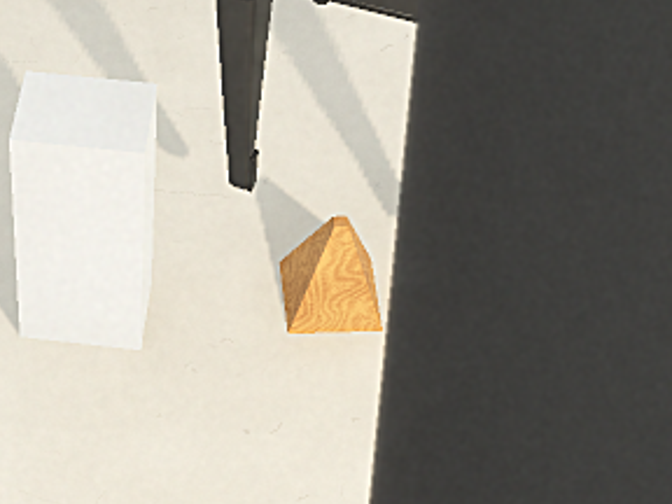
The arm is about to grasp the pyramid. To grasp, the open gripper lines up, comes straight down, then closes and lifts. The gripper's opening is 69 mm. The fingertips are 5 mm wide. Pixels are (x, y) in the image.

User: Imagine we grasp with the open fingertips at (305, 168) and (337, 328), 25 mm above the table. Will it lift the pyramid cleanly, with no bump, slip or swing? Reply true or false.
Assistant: true
